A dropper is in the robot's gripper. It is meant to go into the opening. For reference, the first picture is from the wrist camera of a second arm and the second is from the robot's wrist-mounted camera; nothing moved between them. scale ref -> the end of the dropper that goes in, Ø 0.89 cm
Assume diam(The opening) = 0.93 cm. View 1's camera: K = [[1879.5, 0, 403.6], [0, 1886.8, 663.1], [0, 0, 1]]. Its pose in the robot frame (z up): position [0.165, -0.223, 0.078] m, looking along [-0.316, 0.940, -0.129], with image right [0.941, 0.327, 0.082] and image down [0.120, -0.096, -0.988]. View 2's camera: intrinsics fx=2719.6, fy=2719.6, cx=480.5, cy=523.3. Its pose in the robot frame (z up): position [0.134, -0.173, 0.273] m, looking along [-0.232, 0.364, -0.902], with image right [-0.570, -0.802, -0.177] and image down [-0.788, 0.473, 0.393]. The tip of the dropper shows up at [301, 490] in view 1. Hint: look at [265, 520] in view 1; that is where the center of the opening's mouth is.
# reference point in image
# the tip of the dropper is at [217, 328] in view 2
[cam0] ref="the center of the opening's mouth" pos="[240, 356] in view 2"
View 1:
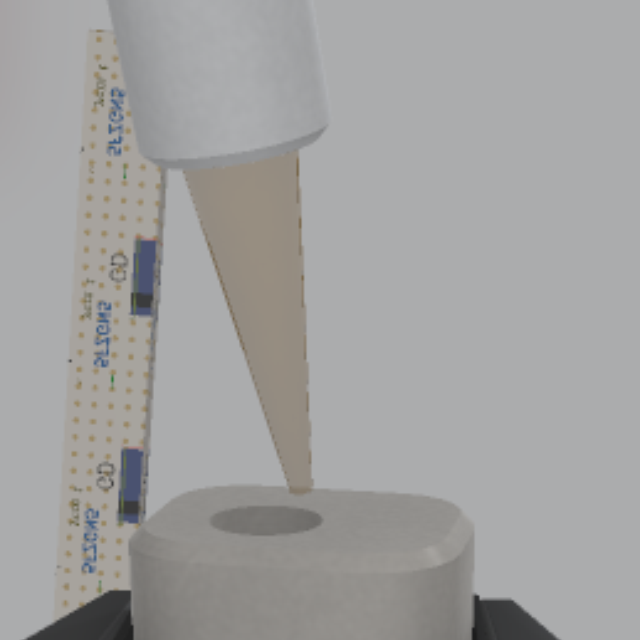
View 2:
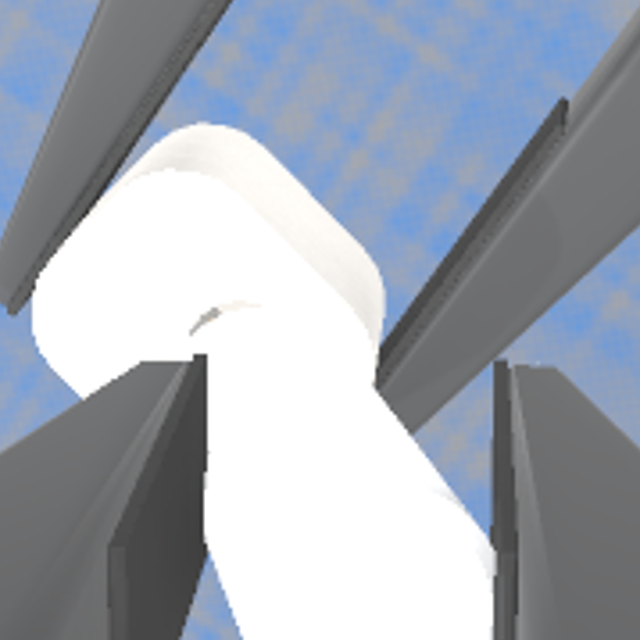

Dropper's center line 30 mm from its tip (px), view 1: [230, 107]
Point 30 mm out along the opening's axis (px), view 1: [259, 135]
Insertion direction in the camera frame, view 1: [-0.01, 0.94, 0.33]
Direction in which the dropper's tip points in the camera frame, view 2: [-0.20, -0.26, 0.94]
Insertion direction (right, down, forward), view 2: [0.00, -0.28, 0.96]
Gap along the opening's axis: 2.9 mm
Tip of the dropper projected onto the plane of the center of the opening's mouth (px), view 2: [220, 321]
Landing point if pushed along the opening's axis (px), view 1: [301, 525]

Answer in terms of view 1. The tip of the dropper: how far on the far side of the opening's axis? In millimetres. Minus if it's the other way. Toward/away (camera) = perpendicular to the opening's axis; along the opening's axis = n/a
-1.6

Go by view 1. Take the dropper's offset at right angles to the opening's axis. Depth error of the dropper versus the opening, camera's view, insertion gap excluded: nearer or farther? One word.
nearer

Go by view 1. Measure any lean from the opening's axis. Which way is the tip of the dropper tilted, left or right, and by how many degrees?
Right, 9 degrees

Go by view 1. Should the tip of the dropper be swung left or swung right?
It should be swung left.

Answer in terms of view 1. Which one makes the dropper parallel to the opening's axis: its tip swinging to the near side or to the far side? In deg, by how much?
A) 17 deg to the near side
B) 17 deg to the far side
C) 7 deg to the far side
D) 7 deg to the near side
D

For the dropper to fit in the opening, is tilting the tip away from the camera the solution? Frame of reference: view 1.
No

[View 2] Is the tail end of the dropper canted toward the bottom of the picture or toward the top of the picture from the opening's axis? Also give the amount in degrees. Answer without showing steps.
Up, 1 deg

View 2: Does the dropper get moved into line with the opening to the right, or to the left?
right
